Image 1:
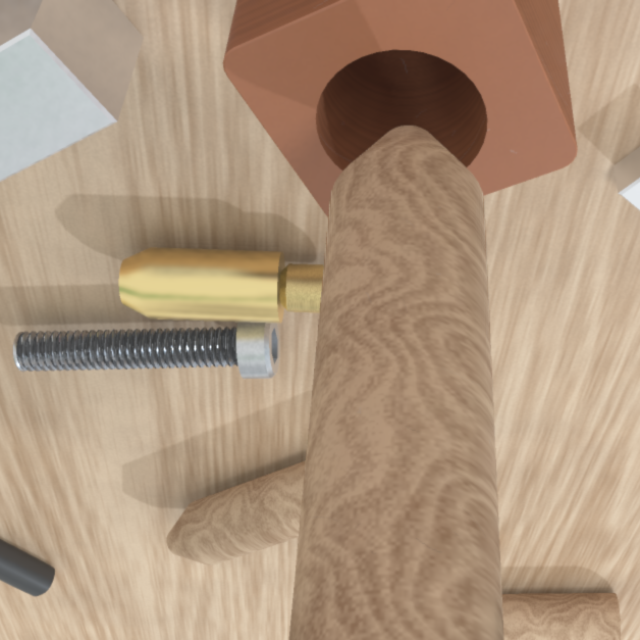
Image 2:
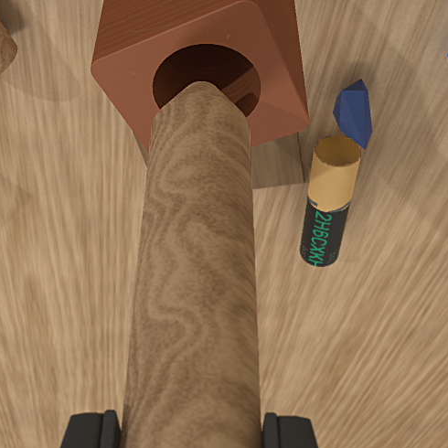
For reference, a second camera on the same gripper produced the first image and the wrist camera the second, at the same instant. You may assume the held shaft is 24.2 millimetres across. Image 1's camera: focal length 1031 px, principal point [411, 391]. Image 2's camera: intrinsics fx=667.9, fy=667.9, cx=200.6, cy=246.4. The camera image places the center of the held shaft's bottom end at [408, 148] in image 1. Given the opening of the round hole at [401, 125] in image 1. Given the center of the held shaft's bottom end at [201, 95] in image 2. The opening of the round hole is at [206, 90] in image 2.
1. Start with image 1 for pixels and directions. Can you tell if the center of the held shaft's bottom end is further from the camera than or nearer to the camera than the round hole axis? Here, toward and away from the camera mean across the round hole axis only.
further
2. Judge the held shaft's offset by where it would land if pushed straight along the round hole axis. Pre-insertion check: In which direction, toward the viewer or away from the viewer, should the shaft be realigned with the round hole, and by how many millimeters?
Toward the viewer, 1 mm
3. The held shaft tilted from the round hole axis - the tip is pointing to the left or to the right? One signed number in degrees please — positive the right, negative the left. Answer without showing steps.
0
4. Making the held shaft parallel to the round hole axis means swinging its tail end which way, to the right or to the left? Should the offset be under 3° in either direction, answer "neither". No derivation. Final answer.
neither
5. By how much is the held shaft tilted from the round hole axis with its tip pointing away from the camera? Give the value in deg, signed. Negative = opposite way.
0
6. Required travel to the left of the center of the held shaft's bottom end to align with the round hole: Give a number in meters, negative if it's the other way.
0.001
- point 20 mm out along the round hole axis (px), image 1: [398, 206]
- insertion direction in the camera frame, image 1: [0.02, -0.79, 0.62]
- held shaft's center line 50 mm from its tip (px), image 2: [197, 249]
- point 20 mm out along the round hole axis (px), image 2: [205, 142]
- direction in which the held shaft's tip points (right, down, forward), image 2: [0.02, -0.78, 0.62]
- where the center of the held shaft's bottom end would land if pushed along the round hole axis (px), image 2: [202, 85]
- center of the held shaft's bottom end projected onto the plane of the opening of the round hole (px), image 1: [409, 132]
